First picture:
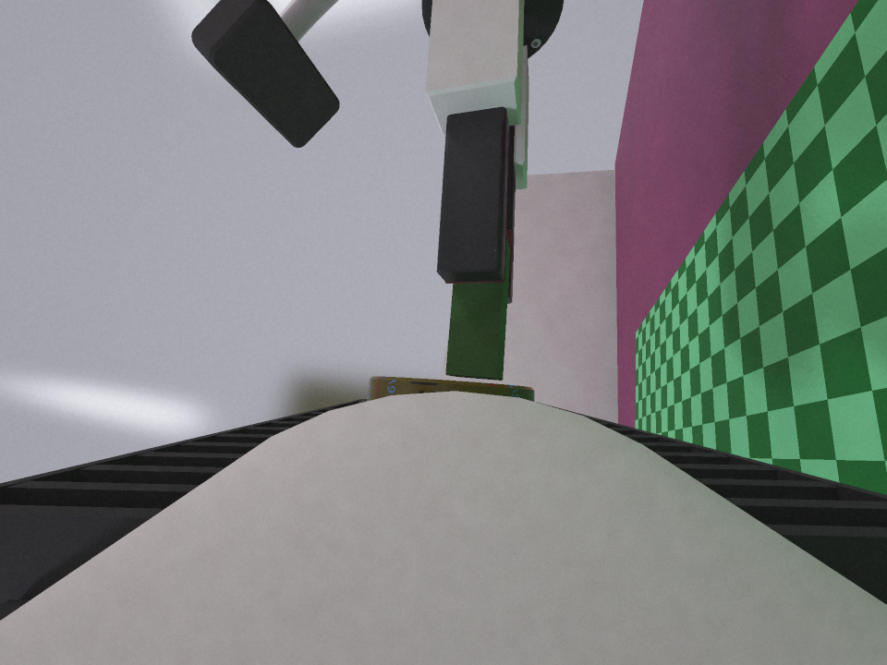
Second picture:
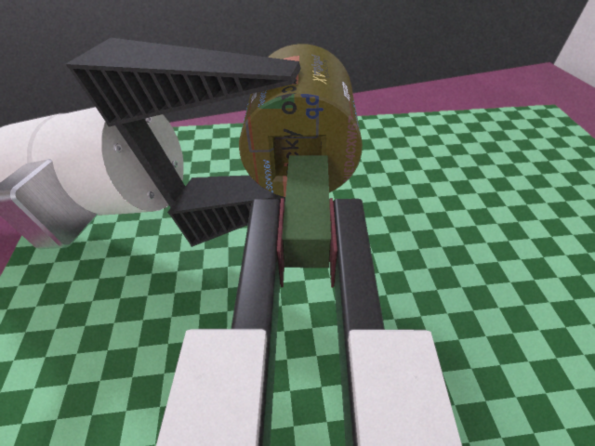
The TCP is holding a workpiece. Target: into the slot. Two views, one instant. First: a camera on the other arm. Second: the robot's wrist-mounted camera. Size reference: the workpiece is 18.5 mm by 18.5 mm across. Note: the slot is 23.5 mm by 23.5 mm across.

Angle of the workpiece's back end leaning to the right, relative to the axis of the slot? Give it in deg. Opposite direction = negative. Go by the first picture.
1
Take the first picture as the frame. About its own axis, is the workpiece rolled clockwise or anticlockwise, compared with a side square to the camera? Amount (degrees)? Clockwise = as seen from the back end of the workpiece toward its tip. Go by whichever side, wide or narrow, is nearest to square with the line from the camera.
10° clockwise
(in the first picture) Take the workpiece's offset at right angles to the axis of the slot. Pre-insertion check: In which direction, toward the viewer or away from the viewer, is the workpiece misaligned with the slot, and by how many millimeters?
Away from the viewer, 4.2 mm
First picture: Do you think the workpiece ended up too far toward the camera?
No
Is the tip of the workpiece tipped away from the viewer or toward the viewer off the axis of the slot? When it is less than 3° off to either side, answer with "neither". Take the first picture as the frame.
neither
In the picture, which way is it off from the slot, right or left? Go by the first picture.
right
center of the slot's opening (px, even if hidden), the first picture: [459, 382]
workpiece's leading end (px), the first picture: [475, 378]
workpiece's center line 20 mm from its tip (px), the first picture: [479, 325]
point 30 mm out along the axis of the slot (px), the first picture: [463, 303]
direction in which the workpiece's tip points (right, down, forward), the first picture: [-0.09, 0.98, -0.15]
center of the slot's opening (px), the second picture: [297, 159]
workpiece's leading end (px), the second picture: [308, 170]
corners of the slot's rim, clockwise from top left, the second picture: [272, 139], [322, 138], [320, 178], [275, 178]
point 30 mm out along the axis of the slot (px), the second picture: [296, 199]
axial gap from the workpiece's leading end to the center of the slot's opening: 2.2 mm
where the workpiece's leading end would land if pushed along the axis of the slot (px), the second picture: [308, 167]
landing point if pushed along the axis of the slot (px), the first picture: [475, 383]
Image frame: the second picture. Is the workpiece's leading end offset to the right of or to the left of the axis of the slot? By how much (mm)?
5.4 mm right
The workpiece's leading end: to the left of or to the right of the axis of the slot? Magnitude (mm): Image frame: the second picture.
5.4 mm right
